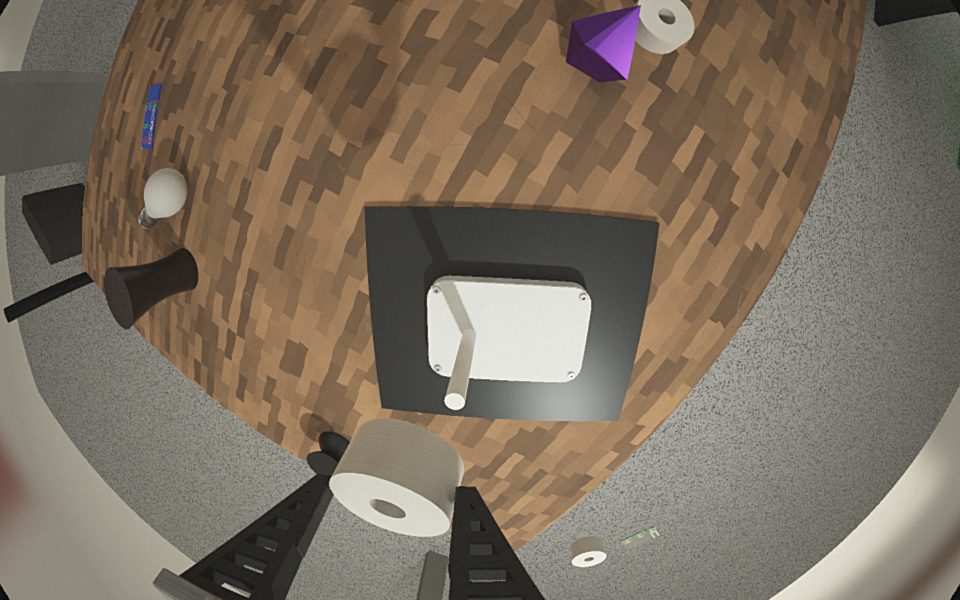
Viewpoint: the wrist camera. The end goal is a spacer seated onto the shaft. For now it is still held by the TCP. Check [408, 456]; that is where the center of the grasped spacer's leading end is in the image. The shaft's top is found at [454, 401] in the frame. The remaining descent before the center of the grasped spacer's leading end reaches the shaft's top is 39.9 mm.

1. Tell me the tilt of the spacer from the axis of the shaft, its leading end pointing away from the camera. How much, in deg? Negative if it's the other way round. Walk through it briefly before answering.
Leading end at [408, 456]
10 mm back along its center line: [397, 482]
If it were straight, that would be at [400, 480]
The difference has a component of 3.8 px away from the camera
At about 2.09 px/mm, that's 3.8 / 2.09 = 1.8 mm
Its rear end leans asin(1.8 / 10) = 10° that way, so its leading end points toward the camera
Answer: -10

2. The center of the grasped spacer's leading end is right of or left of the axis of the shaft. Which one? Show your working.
Leading end at [408, 456], shaft at [454, 401]
Gap along the axis ≈ 39.9 mm
Pushed straight on, it lands at [432, 384]
Its miss has a component of 26.0 px left
Scale that way ≈ 2.53 px/mm
Offset = 26.0 / 2.53 = 10.3 mm
Answer: left

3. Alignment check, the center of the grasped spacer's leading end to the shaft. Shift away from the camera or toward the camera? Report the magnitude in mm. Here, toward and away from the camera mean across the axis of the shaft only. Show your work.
Leading end at [408, 456], shaft at [454, 401]
Gap along the axis ≈ 39.9 mm
Pushed straight on, it lands at [432, 384]
Its miss has a component of 10.2 px toward the camera
Scale that way ≈ 2.02 px/mm
Offset = 10.2 / 2.02 = 5.0 mm
Answer: away, 5.0 mm

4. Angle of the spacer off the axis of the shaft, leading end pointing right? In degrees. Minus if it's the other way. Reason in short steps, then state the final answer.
Leading end at [408, 456]
10 mm back along its center line: [397, 482]
If it were straight, that would be at [400, 480]
The difference has a component of 2.0 px left
At about 3.59 px/mm, that's 2.0 / 3.59 = 0.6 mm
Its rear end leans asin(0.6 / 10) = 3° that way, so its leading end points right
Answer: 3

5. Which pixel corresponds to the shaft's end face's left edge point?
[444, 398]

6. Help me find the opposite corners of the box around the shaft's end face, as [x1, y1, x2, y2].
[444, 393, 464, 409]

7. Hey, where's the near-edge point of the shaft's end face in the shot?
[457, 393]

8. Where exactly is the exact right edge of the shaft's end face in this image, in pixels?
[464, 404]

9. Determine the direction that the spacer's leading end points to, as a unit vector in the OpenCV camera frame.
[0.17, -0.48, 0.86]

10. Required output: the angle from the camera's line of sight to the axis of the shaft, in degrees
37 degrees

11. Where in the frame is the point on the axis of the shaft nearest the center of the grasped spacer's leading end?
[438, 475]

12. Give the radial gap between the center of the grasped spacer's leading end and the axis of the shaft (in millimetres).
11.4 mm
